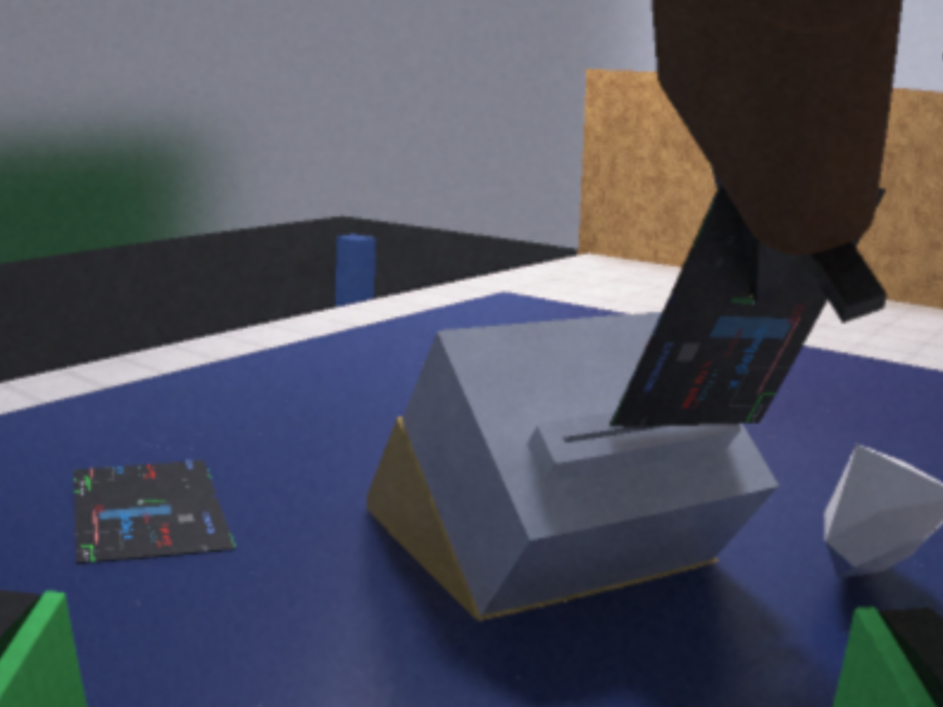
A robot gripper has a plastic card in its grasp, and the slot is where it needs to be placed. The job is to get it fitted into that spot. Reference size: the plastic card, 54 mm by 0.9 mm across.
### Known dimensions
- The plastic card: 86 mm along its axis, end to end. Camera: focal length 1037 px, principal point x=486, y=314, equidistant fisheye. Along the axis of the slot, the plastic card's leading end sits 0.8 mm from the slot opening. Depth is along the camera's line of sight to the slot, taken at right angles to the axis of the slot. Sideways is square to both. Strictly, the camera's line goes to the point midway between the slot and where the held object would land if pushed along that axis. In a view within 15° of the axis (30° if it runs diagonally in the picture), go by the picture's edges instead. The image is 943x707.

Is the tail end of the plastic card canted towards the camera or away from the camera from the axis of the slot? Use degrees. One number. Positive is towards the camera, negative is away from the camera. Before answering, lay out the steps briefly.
If it were straight, the plastic card would be seen about 47° from end-on
It's seen about 55° from end-on
Its tail end leans 55 - 47 = 8° away from the camera, so its tip points towards the camera
Answer: -8

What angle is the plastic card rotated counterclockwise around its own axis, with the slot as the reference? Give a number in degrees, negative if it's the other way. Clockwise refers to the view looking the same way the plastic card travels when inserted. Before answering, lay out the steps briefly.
Across its tip, its midline runs from x=613, y=427 to x=755, y=423
Matched to the slot, that would run from x=617, y=434 to x=750, y=416
So it's rolled about 7° clockwise
Answer: -7

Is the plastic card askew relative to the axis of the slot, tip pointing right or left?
right

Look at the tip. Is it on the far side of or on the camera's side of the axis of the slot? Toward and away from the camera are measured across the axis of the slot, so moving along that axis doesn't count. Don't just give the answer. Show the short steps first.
Tip at x=687, y=425, slot at x=644, y=427
Gap along the axis ≈ 0.8 mm
Pushed straight in, it lands at x=686, y=426
Its miss has a component of 24.2 px away from the camera
Scale that way ≈ 2.35 px/mm
Offset = 24.2 / 2.35 = 10.3 mm
Answer: far side

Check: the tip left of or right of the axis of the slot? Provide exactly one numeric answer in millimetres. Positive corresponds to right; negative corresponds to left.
9.9
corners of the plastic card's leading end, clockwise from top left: x=612, y=425, x=754, y=422, x=755, y=424, x=613, y=428
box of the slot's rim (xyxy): [563, 412, 718, 443]
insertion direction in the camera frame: [-0.30, 0.67, 0.68]
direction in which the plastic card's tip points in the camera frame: [-0.27, 0.78, 0.56]
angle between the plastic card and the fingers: 30°
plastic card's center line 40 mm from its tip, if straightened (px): x=750, y=336
